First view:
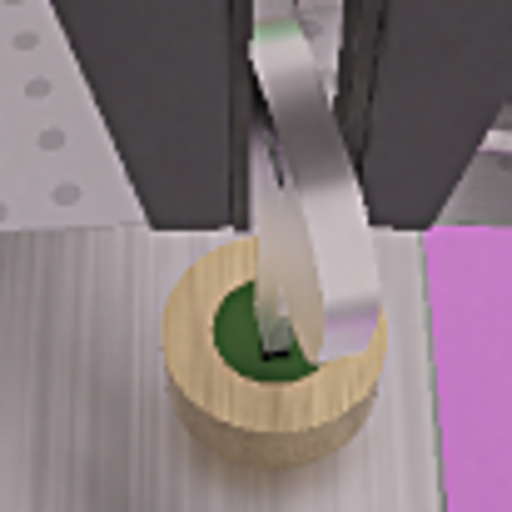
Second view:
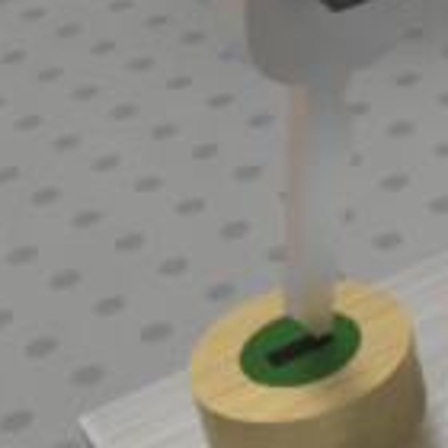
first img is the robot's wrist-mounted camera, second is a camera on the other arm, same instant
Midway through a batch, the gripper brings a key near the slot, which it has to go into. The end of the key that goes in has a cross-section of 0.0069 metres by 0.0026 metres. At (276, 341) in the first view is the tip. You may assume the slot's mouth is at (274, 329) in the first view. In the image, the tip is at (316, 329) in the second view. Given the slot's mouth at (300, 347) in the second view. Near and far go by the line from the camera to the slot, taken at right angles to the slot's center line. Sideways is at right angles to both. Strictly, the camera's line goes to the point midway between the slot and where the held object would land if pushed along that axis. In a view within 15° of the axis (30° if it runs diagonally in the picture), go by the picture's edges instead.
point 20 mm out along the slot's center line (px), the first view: (280, 220)
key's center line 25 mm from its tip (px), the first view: (286, 265)
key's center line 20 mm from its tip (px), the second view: (322, 161)
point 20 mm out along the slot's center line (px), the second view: (260, 194)
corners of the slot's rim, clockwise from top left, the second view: (263, 355), (326, 327), (337, 340), (274, 369)
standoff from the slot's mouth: 1 mm
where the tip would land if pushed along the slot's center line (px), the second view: (318, 339)
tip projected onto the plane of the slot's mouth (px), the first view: (275, 347)

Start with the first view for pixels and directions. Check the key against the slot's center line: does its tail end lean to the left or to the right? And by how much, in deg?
1° right

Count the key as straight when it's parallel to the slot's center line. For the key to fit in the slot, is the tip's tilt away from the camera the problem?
Yes

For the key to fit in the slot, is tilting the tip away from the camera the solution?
No

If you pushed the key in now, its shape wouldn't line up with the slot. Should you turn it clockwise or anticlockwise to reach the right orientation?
Turn it clockwise.

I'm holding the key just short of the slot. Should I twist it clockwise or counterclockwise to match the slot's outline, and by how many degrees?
Clockwise, 16 degrees.

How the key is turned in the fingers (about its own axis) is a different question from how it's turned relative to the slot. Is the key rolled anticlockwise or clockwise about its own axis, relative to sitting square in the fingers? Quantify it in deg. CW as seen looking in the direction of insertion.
16° anticlockwise

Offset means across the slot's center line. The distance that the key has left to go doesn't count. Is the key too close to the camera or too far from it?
Too close

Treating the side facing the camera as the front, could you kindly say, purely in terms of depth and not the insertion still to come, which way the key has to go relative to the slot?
Toward the back
